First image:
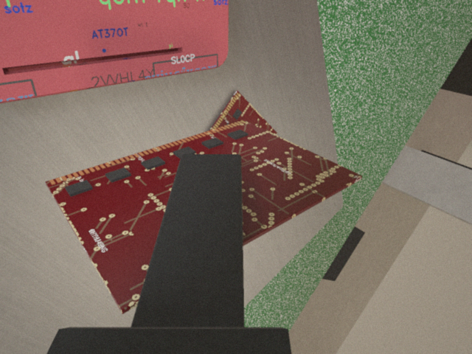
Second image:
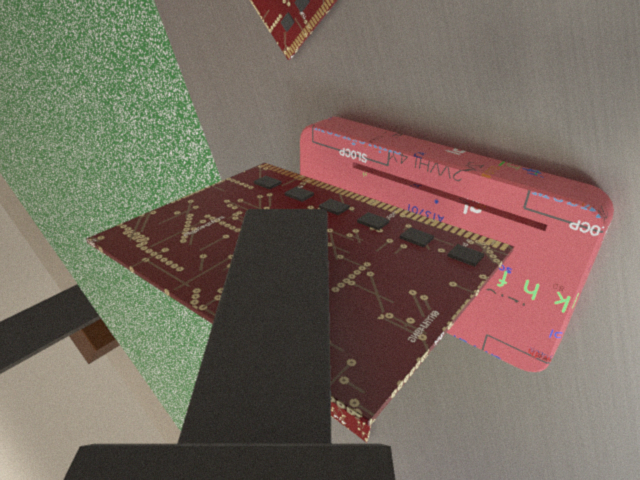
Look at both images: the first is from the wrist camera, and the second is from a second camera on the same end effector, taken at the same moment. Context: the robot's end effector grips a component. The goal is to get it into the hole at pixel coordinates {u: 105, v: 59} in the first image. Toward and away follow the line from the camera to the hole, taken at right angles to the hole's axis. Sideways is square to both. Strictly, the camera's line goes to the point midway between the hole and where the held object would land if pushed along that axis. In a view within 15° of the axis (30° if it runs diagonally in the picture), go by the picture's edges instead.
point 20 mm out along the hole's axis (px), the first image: (120, 66)
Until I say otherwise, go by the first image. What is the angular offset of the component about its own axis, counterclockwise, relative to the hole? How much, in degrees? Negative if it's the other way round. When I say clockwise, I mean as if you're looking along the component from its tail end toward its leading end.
1
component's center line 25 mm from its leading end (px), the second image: (319, 230)
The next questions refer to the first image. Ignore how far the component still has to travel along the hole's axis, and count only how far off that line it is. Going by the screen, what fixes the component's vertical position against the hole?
Bring it higher
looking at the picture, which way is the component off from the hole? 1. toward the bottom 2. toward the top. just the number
1
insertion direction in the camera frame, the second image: [0.62, -0.42, 0.66]
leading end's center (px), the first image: (160, 147)
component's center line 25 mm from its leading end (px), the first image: (192, 170)
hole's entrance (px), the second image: (438, 192)
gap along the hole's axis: 65.5 mm
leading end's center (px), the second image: (369, 199)
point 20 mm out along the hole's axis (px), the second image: (416, 209)
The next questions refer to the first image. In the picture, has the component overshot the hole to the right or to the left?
It has overshot to the left.
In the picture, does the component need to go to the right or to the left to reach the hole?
It needs to go to the right.
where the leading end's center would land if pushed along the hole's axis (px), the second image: (457, 143)
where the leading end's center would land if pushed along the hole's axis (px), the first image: (105, 105)
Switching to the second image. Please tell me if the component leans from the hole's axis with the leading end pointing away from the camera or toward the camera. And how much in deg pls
0°
